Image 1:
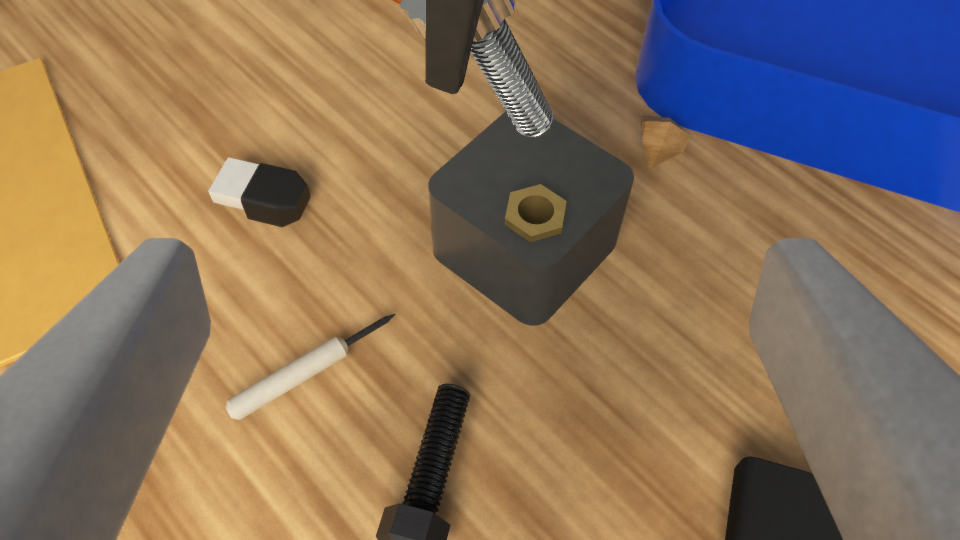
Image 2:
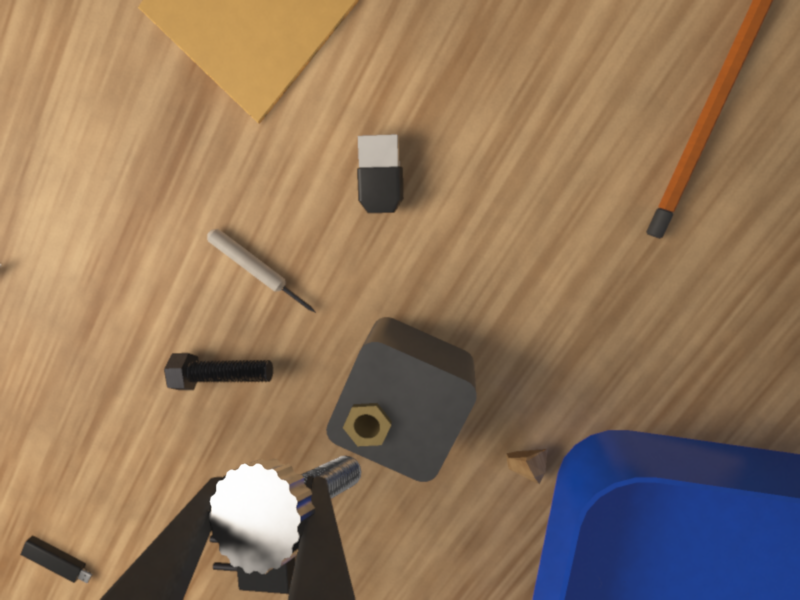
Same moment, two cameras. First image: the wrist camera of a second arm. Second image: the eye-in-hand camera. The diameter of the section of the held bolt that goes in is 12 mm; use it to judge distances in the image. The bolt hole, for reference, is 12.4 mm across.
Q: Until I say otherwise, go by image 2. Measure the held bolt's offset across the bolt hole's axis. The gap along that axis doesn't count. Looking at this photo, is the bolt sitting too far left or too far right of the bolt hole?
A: It's sitting too far left.
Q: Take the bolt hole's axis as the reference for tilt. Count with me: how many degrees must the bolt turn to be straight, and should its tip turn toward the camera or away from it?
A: 14 degrees, toward the camera.
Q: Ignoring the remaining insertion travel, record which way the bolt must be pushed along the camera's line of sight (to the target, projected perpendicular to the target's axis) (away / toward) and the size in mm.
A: Away, 3 mm
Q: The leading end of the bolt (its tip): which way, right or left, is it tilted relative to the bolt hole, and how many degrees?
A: Right, 19°
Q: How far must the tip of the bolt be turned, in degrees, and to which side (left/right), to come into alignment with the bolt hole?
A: 19 degrees, left
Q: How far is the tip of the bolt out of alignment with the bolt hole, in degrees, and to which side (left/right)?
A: 19 degrees, right
